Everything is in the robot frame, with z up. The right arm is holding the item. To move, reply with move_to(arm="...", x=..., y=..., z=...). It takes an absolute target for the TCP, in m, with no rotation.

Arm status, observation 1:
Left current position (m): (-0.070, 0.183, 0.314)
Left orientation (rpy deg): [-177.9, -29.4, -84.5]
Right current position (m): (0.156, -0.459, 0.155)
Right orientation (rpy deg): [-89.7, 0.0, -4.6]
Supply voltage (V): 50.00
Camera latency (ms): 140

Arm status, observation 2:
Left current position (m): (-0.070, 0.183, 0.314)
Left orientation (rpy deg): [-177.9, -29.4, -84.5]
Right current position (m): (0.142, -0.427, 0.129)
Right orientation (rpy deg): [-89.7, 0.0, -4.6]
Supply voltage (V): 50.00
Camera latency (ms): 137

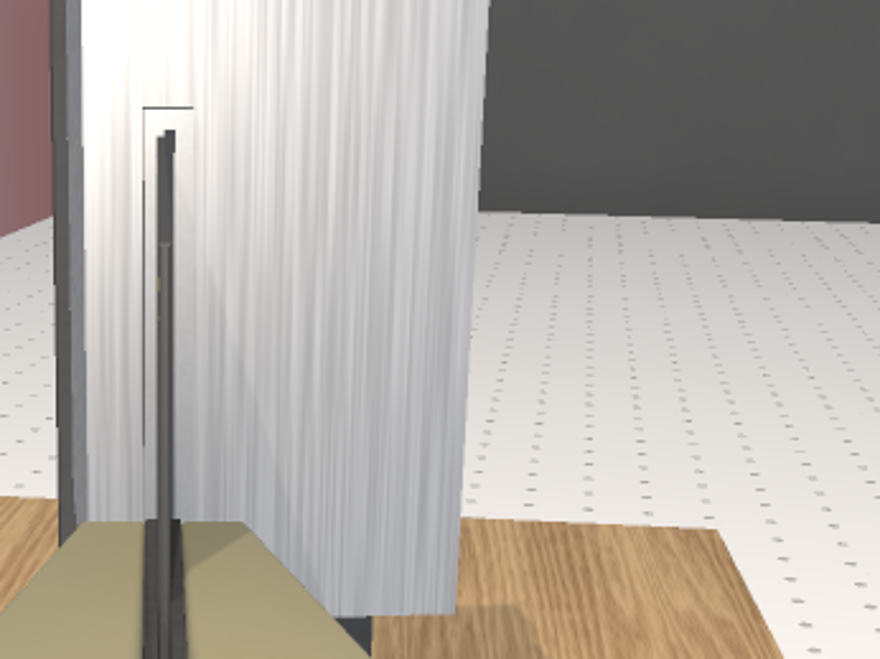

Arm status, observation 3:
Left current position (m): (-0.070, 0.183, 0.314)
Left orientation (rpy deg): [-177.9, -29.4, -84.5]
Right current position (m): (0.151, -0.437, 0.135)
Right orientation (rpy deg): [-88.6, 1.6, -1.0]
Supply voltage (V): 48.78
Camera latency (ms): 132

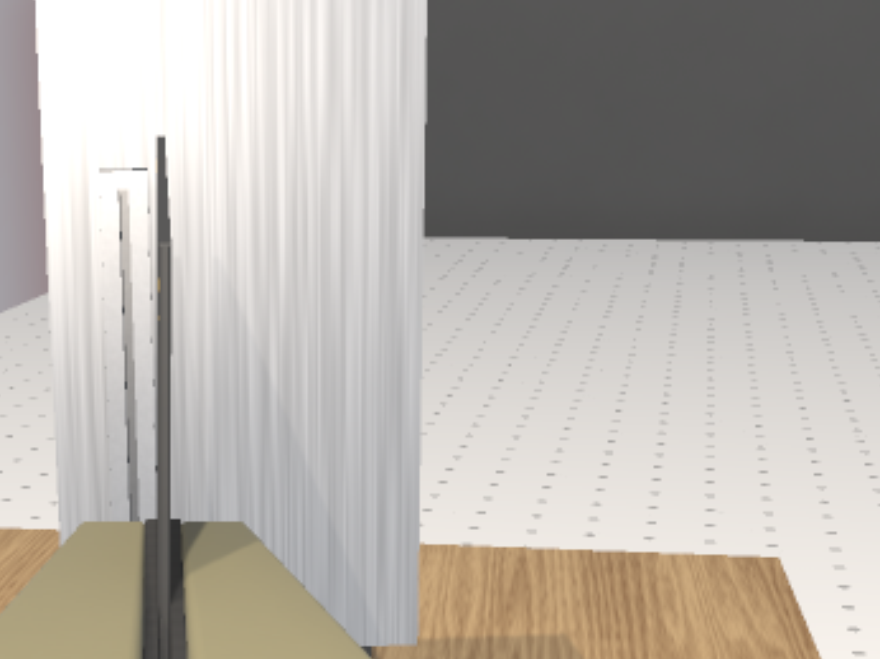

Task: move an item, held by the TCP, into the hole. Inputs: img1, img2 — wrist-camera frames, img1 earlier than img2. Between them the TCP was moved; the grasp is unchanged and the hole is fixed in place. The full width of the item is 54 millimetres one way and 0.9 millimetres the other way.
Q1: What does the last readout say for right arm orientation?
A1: [-88.6, 1.6, -1.0]
